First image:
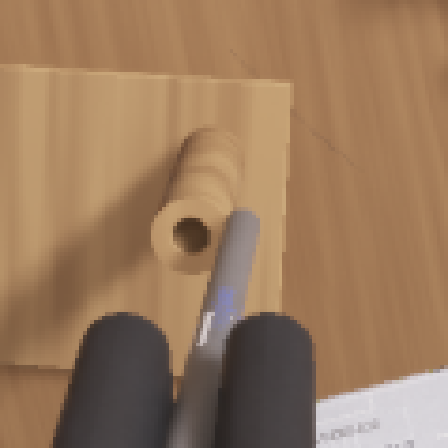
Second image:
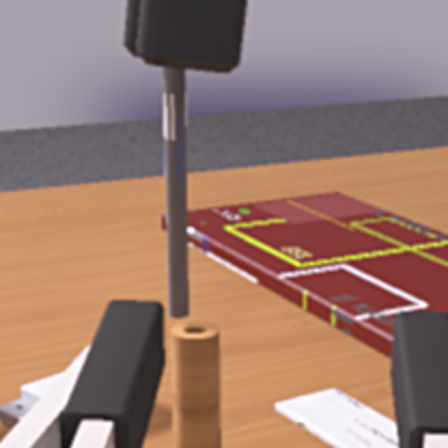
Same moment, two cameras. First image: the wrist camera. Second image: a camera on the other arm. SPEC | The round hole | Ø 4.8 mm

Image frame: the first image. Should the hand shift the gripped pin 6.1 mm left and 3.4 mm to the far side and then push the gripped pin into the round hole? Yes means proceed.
Yes. It's already straight, so go ahead.
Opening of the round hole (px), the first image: (190, 236)
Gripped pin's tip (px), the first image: (242, 225)
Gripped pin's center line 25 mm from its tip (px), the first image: (226, 290)
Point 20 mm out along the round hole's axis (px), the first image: (177, 288)
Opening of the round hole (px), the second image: (195, 329)
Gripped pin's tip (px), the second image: (179, 314)
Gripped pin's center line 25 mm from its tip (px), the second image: (176, 200)
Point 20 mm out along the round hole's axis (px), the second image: (193, 236)
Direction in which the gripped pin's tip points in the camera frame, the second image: [-0.02, 0.93, 0.38]
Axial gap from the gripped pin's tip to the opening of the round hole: 1.3 mm
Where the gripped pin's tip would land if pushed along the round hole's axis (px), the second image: (179, 320)
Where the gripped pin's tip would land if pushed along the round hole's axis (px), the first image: (243, 222)
